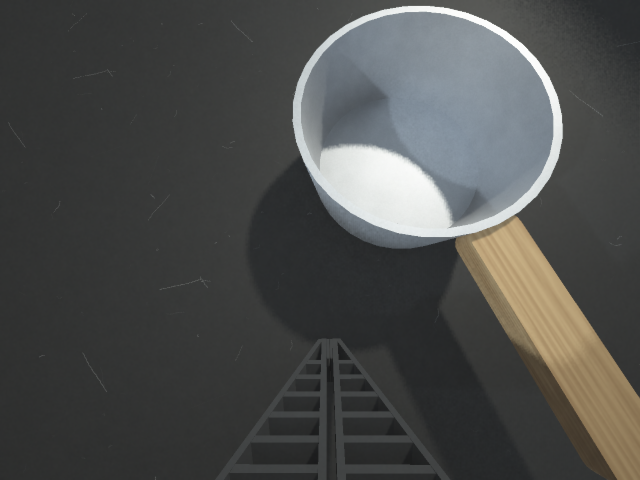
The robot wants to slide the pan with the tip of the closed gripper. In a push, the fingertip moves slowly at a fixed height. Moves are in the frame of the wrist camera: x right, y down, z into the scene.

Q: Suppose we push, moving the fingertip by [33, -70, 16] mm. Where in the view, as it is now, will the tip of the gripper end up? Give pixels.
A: [388, 212]

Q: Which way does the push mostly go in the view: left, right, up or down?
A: up

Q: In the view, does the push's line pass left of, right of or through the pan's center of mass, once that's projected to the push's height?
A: Through it

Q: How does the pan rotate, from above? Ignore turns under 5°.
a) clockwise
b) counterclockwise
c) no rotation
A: c

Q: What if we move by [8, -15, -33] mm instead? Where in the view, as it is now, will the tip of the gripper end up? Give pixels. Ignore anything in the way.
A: [352, 343]

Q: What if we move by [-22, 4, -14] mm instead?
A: [280, 371]

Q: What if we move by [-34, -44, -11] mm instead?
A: [255, 263]

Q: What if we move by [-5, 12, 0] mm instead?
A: [320, 374]

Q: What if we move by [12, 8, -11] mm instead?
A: [356, 375]
